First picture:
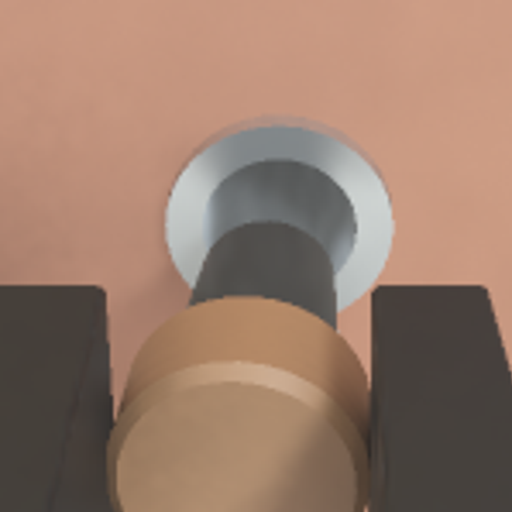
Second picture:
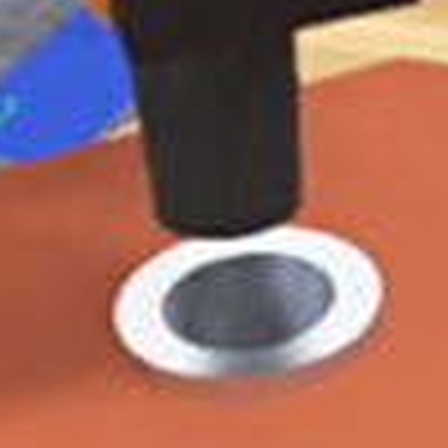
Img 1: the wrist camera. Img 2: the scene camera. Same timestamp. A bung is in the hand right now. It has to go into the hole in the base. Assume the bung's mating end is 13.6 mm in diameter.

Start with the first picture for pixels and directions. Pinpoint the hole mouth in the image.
x=279, y=228
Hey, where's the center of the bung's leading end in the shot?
x=268, y=281
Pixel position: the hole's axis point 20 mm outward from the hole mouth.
x=273, y=346
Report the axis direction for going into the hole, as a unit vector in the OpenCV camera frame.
[0.00, -0.40, 0.91]
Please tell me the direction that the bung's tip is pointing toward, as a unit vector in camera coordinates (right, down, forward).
[0.04, -0.37, 0.93]
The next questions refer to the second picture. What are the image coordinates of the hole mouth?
x=248, y=300
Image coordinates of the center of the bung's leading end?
x=228, y=204
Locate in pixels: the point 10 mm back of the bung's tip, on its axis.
x=216, y=94
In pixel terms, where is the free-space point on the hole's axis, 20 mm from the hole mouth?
x=219, y=90
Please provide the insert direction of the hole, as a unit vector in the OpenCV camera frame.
[0.11, 0.84, 0.53]
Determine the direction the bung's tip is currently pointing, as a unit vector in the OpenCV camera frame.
[0.08, 0.87, 0.49]
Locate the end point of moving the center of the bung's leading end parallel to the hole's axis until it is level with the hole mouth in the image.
x=240, y=296
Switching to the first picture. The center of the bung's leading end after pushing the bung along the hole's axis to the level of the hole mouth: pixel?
x=271, y=232
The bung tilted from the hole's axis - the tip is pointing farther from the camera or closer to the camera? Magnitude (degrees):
farther, 2°
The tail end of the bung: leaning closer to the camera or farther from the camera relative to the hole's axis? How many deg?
closer, 2°
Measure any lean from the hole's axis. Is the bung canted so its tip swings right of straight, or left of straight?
Right
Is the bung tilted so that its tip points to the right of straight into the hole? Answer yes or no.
yes
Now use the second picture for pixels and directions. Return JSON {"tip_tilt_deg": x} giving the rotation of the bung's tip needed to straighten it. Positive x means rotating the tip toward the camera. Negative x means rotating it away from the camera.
{"tip_tilt_deg": -3}
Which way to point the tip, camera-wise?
Away from the camera.
